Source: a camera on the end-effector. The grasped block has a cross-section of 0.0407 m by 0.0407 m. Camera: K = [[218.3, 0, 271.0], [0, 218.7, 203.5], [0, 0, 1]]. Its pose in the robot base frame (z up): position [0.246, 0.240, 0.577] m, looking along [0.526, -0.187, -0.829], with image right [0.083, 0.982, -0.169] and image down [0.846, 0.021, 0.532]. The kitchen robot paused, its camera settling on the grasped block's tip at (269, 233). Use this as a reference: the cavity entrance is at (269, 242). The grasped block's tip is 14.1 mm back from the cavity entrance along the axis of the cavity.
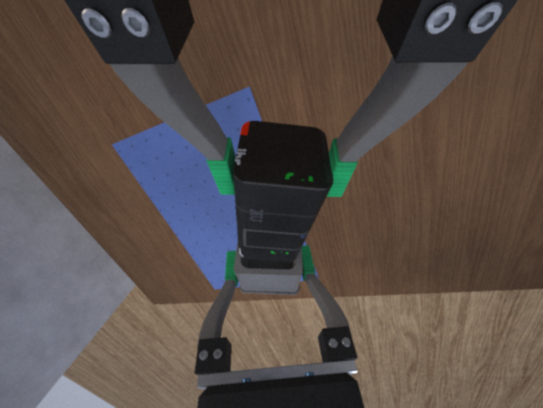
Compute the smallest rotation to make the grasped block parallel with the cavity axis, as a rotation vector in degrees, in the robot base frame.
[2, -1, 6]

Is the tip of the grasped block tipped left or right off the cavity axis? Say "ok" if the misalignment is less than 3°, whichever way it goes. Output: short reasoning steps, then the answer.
Tip at (269, 233)
50 mm back along its center line: (277, 189)
If it were straight, that would be at (266, 187)
The difference has a component of 10.5 px right
At about 1.85 px/mm, that's 10.5 / 1.85 = 5.7 mm
Its back end leans asin(5.7 / 50) = 7° that way, so its tip points left
So: left

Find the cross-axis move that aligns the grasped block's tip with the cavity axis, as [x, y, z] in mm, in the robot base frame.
[0.0, -0.3, 0.1]

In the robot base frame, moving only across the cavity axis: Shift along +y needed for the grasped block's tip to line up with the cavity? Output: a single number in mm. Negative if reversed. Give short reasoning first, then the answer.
Move right ≈ -0.3 mm, along [0.04, 0.98, -0.22]
Move farther from the camera ≈ 0.0 mm, along [-0.36, -0.19, -0.91]
y: -0.3 × 0.98 + 0.0 × -0.19 = -0.3 mm
So: -0.3

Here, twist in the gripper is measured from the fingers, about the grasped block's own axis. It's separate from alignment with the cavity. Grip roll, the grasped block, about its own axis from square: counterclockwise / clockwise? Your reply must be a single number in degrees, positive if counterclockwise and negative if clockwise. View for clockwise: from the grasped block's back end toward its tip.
0

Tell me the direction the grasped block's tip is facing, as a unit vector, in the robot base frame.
[0.91, -0.23, -0.35]

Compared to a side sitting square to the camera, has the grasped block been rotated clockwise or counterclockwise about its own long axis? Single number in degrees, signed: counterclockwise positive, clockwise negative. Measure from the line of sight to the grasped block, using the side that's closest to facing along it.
7
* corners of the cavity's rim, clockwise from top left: (245, 219), (295, 220), (296, 269), (239, 268)
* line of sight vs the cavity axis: 27°
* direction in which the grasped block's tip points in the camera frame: [-0.09, 0.58, 0.81]
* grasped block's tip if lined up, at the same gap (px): (268, 233)
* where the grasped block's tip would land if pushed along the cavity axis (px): (269, 242)
